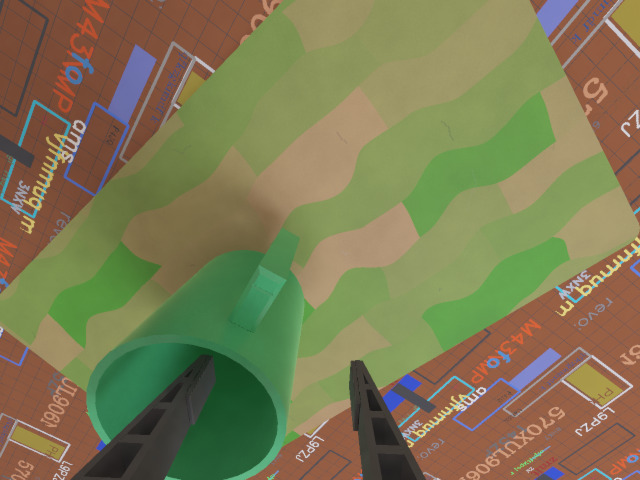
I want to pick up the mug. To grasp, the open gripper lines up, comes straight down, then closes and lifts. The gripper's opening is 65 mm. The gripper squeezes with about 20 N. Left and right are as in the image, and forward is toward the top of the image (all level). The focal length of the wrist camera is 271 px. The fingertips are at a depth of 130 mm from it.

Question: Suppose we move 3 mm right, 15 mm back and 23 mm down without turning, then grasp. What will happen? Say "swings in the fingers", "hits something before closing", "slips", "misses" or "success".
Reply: success
